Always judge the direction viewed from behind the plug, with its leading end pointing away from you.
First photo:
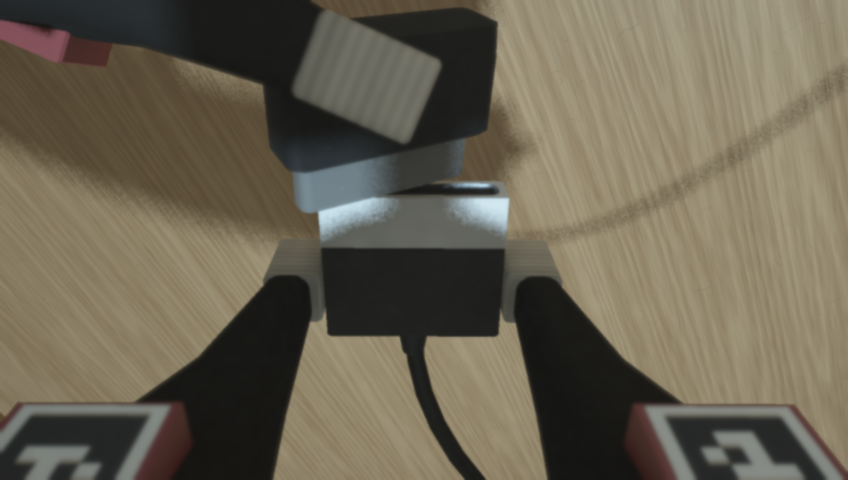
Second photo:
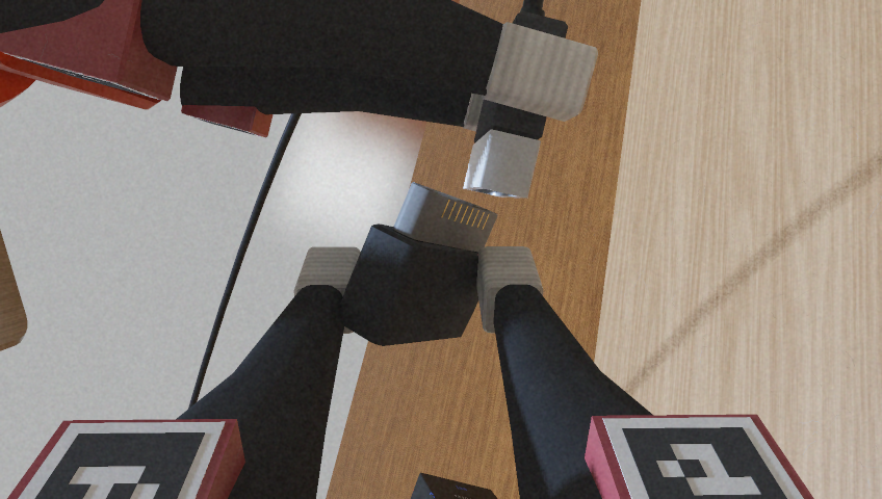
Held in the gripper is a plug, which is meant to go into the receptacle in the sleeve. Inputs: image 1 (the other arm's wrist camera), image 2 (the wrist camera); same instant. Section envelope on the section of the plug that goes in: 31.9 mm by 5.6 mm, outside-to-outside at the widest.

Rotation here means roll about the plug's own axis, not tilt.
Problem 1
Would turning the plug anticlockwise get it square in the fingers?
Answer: no
